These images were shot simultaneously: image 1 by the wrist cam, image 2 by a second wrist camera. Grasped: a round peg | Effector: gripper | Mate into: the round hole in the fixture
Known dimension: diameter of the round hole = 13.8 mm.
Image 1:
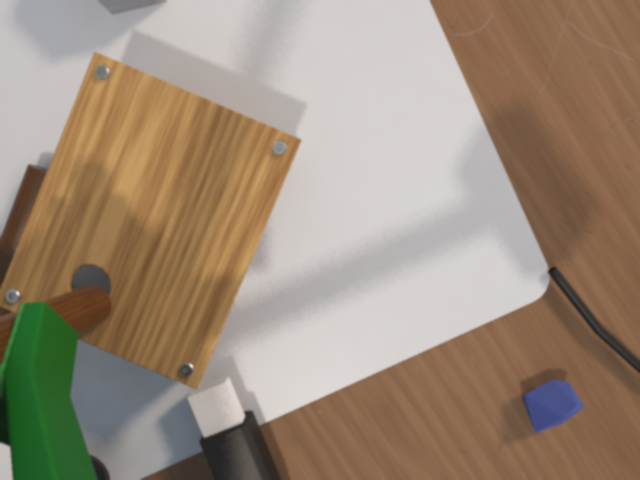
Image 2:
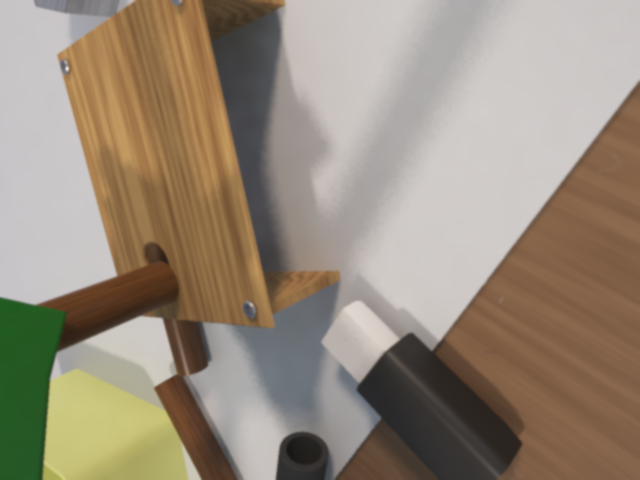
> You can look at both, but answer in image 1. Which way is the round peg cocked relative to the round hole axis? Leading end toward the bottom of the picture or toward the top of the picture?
Up
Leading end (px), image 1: [91, 305]
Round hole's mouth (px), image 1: [89, 285]
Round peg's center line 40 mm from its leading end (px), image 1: [22, 336]
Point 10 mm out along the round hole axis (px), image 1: [74, 290]
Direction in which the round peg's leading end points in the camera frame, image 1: [-0.01, -0.07, 1.00]
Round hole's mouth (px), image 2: [156, 264]
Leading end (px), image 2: [165, 282]
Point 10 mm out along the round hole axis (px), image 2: [127, 273]
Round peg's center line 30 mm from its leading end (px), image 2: [72, 318]
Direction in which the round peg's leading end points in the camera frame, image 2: [0.60, -0.26, 0.76]
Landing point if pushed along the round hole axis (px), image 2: [166, 281]
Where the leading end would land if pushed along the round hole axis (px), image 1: [91, 305]
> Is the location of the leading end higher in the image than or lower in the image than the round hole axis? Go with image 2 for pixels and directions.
Lower
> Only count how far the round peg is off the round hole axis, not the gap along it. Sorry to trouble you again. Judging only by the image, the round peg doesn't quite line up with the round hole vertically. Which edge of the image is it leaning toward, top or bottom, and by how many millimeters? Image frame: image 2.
Bottom, 6.1 mm
